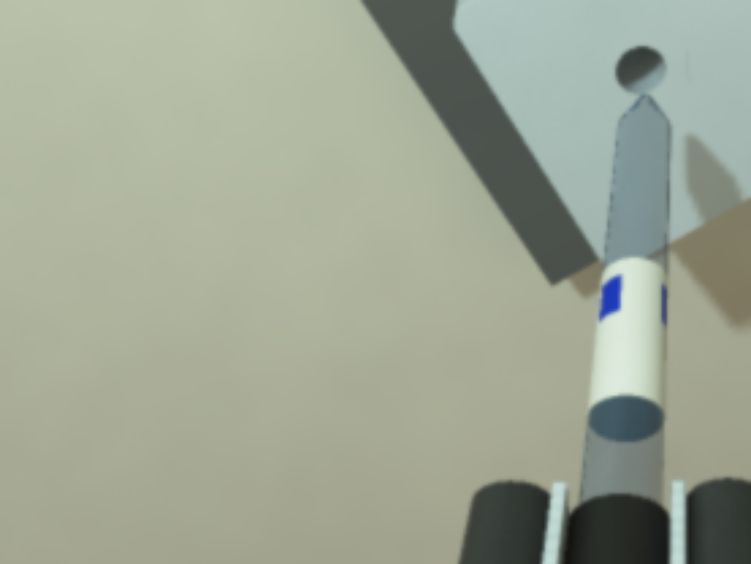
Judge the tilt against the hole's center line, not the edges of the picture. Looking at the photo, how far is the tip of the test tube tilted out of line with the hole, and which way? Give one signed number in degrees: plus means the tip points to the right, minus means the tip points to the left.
15.1°

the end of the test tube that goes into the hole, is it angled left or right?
right

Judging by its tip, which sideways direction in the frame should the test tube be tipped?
Left

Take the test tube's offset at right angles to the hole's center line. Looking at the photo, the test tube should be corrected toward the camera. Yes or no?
No

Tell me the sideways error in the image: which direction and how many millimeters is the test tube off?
Left, 1 mm

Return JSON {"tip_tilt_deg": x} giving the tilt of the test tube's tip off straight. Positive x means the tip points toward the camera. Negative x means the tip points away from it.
{"tip_tilt_deg": 11.1}

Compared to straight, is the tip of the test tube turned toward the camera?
Yes

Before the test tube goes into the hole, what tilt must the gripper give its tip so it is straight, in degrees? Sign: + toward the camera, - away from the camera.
-11.1°
